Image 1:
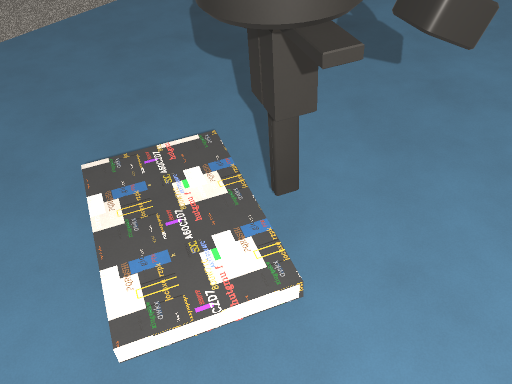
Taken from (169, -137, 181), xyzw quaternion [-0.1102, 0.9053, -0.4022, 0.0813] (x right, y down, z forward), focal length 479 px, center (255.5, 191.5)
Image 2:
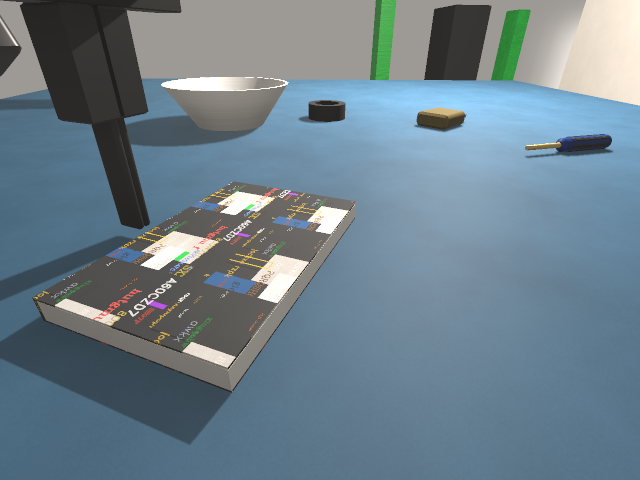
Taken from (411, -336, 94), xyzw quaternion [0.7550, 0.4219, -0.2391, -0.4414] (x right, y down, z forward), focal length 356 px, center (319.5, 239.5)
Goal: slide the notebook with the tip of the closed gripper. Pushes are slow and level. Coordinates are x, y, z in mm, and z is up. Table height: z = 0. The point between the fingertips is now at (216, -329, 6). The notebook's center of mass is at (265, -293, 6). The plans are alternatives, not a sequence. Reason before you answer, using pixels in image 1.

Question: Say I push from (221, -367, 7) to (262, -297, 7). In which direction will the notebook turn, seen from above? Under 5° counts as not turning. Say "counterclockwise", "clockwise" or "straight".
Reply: Center of mass: (177, 222)
Path: (290, 147) to (185, 216)
Looking along the push, its line passes 1 mm left of the center of mass.
That leaves almost no lever to turn it.
Answer: straight

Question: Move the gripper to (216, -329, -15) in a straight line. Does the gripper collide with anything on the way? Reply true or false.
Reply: Path of the gripper's tip: (285, 189) to (285, 216)
Height above the table: 6 mm to -15 mm
After 6 mm, a finger hits the table at (295, 196).
Answer: true

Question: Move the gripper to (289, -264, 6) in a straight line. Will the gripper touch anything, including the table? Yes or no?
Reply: Path of the gripper's tip: (285, 189) to (110, 255)
Height above the table: 6 mm to 6 mm
After 13 mm, a finger hits the notebook at (250, 191).
Answer: Yes

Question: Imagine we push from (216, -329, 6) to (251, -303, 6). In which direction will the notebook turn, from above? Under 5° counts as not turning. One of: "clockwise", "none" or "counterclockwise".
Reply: Center of mass: (177, 222)
Path: (285, 189) to (210, 212)
The line of the push goes through the center of mass.
That leaves almost no lever to turn it.
Answer: none

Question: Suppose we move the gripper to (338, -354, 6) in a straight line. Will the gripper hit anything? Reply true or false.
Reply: Path of the gripper's tip: (285, 189) to (109, 139)
Height above the table: 6 mm to 6 mm
After 19 mm, a finger hits the notebook at (240, 174).
Answer: true

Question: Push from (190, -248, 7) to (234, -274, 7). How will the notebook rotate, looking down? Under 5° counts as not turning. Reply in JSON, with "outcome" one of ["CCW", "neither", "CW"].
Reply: Center of mass: (177, 222)
Path: (303, 322) to (222, 257)
The line of the push goes through the center of mass.
That leaves almost no lever to turn it.
Answer: {"outcome": "neither"}
